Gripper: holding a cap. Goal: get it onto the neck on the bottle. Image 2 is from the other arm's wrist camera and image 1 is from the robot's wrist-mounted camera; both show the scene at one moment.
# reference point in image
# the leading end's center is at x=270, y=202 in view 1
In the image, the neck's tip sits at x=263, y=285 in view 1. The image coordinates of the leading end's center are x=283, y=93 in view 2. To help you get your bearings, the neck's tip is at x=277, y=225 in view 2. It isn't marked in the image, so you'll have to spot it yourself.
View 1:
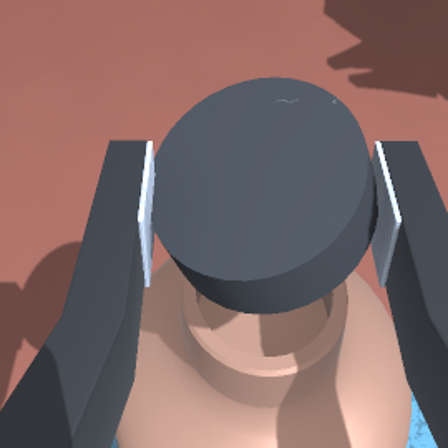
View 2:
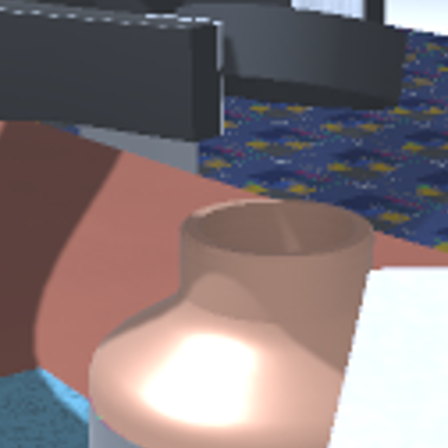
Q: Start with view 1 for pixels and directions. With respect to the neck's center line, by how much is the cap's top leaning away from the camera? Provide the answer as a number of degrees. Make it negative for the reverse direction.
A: -9
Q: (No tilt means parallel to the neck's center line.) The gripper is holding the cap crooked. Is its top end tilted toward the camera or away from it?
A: toward
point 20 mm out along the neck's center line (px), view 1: x=268, y=218
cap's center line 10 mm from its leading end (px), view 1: x=255, y=170
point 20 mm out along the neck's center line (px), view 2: x=279, y=112
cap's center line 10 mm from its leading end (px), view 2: x=290, y=34
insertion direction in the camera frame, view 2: [-0.03, 0.99, 0.11]
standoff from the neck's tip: 23 mm
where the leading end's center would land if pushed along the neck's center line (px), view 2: x=280, y=227
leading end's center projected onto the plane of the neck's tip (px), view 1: x=265, y=281
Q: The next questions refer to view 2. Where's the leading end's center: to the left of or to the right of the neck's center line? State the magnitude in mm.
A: 0 mm
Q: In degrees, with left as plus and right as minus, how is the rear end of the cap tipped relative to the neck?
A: -5°
